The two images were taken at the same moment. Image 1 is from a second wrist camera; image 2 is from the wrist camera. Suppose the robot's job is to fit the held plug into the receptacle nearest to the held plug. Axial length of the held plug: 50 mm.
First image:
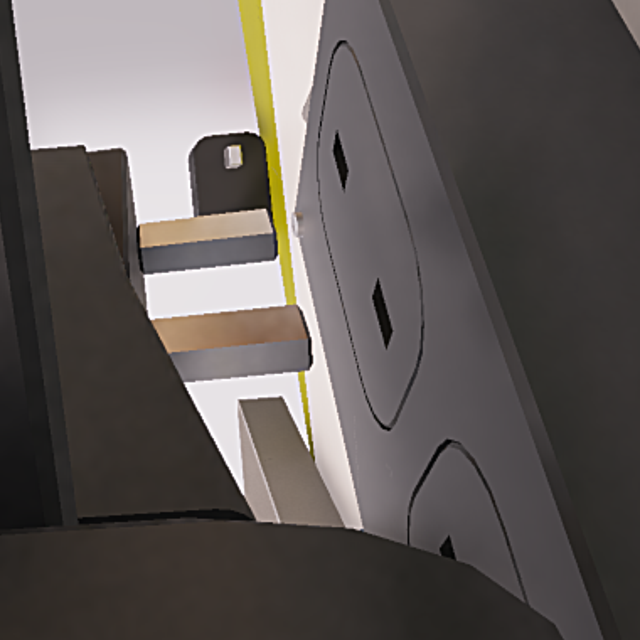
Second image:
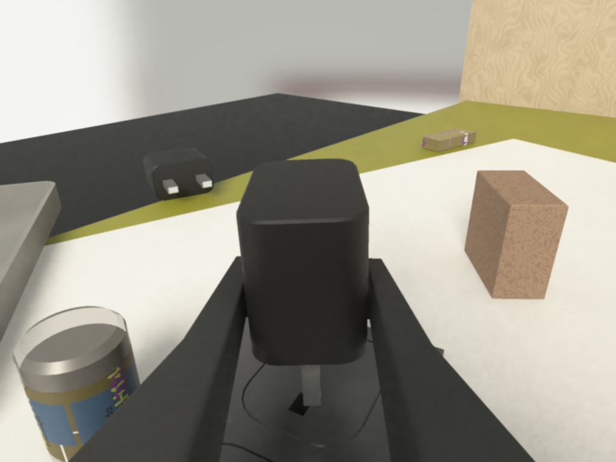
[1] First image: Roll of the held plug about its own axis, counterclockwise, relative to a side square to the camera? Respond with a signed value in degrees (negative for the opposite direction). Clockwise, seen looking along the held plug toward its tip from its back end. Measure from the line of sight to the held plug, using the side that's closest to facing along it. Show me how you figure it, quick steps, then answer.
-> Across its tip, its midline runs from (288, 265) to (290, 295)
Square to the camera, that would run from (287, 263) to (291, 297)
So it's rolled about 33° clockwise
=> -33
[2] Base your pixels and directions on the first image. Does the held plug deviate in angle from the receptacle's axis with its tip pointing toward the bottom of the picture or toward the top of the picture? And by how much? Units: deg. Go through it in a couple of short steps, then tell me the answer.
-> Tip at (289, 280)
10 mm back along its center line: (202, 289)
If it were straight, that would be at (201, 288)
The difference has a component of 1.6 px toward the bottom of the picture
At about 8.69 px/mm, that's 1.6 / 8.69 = 0.2 mm
Its back end leans asin(0.2 / 10) = 1° that way, so its tip points toward the top of the picture
=> 1 degree up
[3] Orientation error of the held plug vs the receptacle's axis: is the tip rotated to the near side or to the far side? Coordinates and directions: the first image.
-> near side
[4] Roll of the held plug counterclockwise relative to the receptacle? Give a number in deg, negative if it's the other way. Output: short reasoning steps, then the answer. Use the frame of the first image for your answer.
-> Across its tip, its midline runs from (288, 265) to (290, 295)
Matched to the receptacle, that would run from (290, 271) to (288, 289)
So it's rolled about 27° counterclockwise
=> 27
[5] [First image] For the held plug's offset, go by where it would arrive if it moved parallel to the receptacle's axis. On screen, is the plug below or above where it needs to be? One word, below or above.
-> below
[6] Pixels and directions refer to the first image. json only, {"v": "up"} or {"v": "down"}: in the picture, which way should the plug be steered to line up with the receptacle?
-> {"v": "up"}
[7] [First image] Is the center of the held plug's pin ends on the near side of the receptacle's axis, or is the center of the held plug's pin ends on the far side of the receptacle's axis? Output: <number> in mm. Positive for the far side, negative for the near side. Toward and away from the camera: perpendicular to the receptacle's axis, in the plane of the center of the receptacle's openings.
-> -3.8
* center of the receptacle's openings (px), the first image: (359, 232)
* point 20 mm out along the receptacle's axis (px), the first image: (190, 248)
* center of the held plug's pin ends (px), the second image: (312, 365)
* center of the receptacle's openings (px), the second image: (320, 376)
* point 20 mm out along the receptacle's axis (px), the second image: (320, 319)
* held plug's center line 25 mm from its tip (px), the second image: (308, 283)
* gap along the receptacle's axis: 9.4 mm
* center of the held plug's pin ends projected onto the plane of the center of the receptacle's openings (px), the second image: (312, 392)
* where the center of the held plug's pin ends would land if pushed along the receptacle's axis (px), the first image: (372, 272)
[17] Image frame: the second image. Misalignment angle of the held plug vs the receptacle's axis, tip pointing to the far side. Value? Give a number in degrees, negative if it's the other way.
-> -1
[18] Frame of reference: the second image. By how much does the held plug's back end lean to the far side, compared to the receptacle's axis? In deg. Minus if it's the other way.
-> 1
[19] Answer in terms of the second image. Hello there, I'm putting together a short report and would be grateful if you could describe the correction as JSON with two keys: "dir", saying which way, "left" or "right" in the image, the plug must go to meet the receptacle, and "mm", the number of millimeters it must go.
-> {"dir": "right", "mm": 2.1}
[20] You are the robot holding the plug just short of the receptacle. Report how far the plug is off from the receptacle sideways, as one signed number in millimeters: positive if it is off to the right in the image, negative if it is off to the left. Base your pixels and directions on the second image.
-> -2.1 mm
